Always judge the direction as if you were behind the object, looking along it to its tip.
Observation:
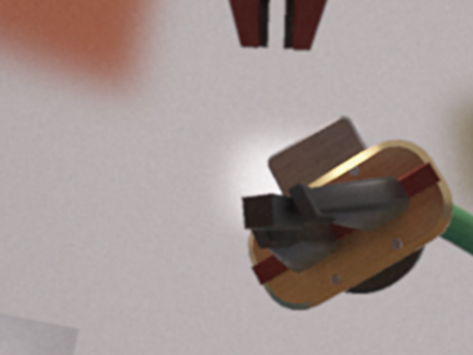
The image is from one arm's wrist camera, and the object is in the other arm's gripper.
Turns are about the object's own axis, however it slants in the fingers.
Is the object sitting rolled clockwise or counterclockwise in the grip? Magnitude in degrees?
Counterclockwise, 23 degrees
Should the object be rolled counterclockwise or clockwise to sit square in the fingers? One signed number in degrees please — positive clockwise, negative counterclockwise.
23
